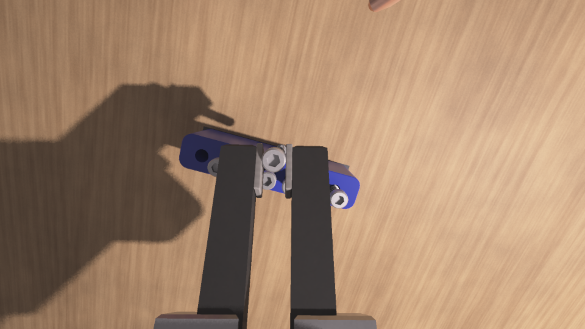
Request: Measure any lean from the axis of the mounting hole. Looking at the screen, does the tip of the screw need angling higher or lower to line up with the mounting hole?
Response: Higher

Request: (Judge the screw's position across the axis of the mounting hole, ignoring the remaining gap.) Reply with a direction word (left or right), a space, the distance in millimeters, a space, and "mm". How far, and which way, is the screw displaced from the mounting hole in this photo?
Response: right 43 mm

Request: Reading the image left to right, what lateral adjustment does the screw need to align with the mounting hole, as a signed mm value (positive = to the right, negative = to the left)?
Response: -43 mm

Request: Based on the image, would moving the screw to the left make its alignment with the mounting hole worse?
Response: No

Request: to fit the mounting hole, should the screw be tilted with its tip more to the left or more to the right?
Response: left

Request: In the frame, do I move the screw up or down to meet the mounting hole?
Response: down

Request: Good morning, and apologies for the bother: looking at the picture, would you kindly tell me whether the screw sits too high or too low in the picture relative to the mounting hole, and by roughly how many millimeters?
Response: Too high, by 4 mm

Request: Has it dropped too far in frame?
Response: No
